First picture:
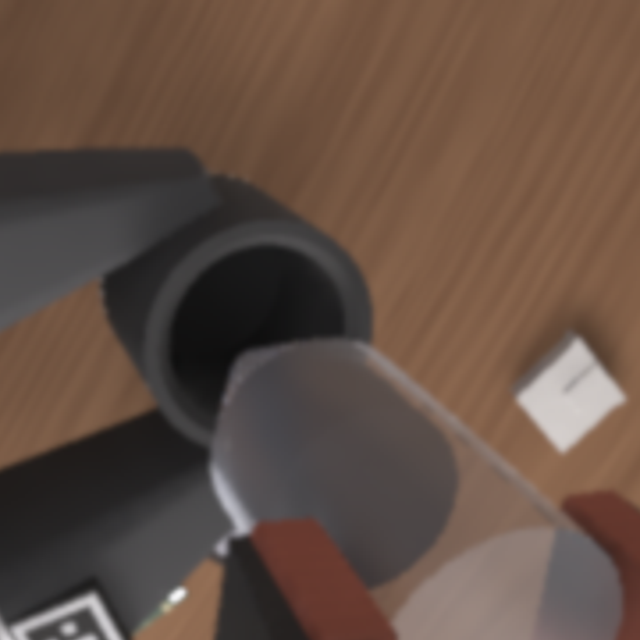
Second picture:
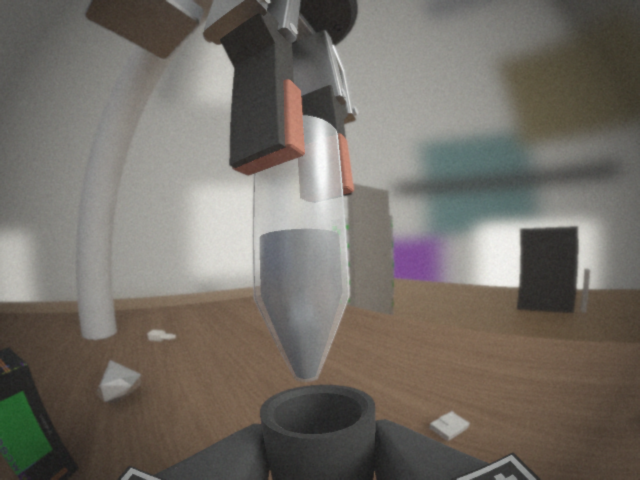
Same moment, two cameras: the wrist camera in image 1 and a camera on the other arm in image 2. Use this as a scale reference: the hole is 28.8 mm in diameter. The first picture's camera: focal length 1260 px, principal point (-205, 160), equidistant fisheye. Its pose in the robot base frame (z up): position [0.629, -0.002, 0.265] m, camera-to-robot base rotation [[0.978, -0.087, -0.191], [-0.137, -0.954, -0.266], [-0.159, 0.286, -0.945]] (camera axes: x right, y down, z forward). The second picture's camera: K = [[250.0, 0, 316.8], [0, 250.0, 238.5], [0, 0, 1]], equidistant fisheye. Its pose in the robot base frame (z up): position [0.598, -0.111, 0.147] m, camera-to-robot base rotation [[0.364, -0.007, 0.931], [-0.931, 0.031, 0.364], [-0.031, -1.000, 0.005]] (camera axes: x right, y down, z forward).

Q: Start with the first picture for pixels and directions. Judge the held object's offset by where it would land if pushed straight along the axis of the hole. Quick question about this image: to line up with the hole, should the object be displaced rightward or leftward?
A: It should be displaced rightward.
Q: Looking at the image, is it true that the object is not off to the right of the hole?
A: Yes
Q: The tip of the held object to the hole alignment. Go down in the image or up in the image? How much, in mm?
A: 0 mm
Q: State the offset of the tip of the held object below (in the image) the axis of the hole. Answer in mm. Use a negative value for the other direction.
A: 0
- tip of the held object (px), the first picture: (254, 372)
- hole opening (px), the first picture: (262, 340)
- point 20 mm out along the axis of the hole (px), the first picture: (306, 387)
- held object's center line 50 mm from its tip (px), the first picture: (397, 539)
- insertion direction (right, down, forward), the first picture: [0.04, -0.19, 0.98]
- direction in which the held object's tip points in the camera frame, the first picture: [0.02, -0.20, 0.98]
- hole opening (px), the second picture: (317, 406)
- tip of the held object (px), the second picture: (306, 377)
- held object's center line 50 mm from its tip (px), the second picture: (298, 208)
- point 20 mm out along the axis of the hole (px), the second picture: (313, 351)
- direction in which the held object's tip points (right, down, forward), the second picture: [0.05, 0.98, -0.17]
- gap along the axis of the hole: 13 mm
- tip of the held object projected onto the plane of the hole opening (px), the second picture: (309, 414)
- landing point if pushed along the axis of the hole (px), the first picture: (228, 342)
